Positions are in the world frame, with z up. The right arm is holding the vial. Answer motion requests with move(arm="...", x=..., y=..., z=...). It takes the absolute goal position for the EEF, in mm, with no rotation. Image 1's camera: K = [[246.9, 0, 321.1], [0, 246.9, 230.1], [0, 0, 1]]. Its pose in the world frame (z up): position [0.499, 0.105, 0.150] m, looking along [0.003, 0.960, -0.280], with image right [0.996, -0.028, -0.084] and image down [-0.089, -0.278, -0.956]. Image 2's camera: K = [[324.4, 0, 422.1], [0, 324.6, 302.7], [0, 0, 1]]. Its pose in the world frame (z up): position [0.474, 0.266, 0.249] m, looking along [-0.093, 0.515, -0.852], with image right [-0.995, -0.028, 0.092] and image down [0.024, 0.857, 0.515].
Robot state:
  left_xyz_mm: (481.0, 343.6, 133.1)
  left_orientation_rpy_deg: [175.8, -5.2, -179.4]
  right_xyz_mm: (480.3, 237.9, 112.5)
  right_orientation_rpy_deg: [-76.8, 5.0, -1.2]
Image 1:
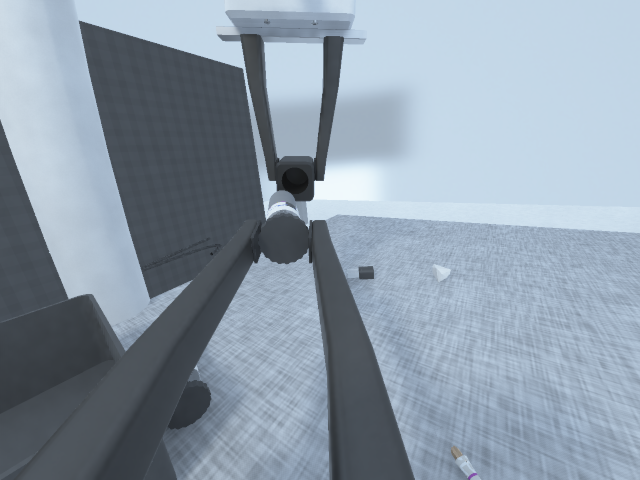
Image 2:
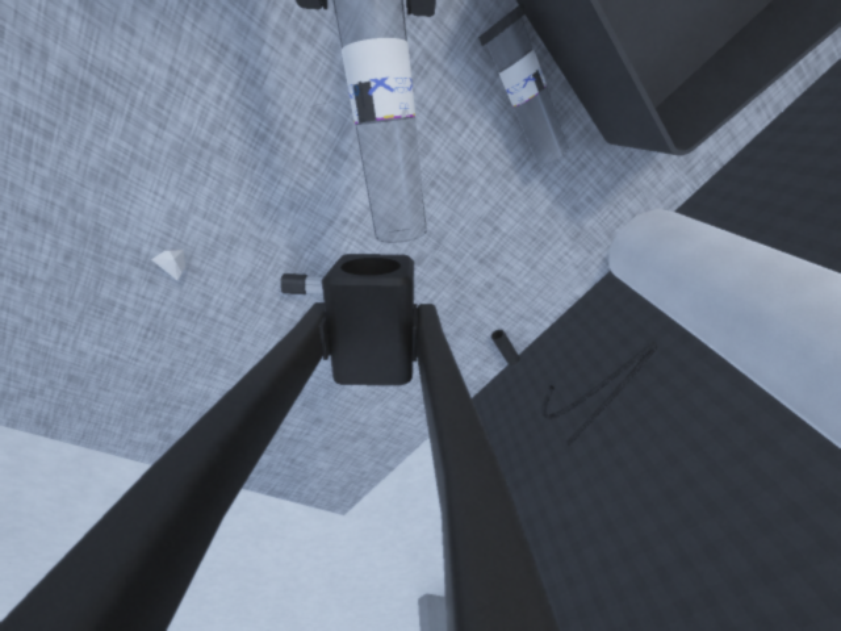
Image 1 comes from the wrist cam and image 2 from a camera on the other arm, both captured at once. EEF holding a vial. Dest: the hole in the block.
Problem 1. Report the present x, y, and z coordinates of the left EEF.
(481.0, 343.6, 133.1)
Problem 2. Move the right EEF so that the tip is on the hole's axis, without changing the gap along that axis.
move(arm="right", x=492.6, y=236.0, z=128.3)
